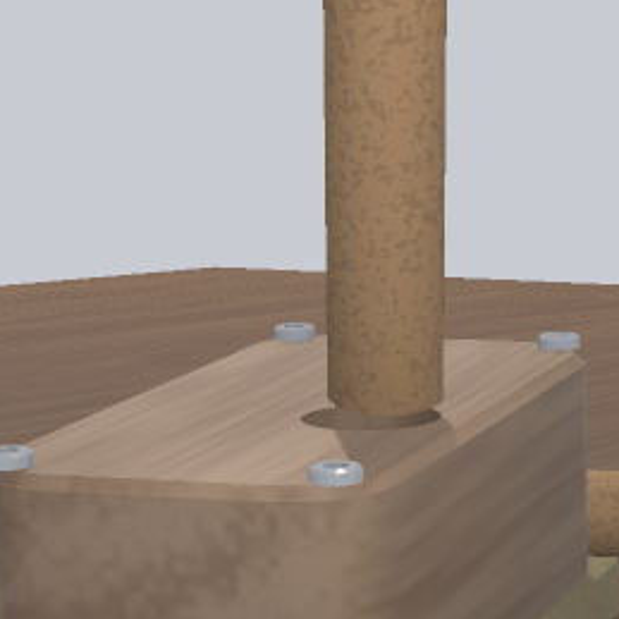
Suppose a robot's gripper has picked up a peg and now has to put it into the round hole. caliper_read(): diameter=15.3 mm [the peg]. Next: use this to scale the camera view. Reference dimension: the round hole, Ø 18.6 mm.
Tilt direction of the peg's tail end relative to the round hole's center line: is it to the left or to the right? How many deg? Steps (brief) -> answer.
Tip at [385, 395]
50 mm back along its center line: [385, 16]
If it were straight, that would be at [371, 7]
The difference has a component of 13.2 px to the right
At about 7.98 px/mm, that's 13.2 / 7.98 = 1.7 mm
Its tail end leans asin(1.7 / 50) = 2° that way, so its tip points to the left
=> 2° right
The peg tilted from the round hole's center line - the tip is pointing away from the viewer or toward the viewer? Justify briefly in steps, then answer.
If it were straight, the peg would be seen about 80° from end-on
It's seen about 70° from end-on
Its tail end leans 80 - 70 = 10° toward the viewer, so its tip points away from the viewer
=> Away
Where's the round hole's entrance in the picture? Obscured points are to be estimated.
[371, 417]
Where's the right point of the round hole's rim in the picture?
[441, 415]
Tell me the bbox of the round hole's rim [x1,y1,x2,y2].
[301, 403, 441, 430]
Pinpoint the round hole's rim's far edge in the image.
[371, 404]
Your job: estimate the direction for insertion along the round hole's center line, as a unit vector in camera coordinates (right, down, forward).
[0.01, 0.96, 0.29]
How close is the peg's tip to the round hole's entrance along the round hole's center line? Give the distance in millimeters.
3.0 mm
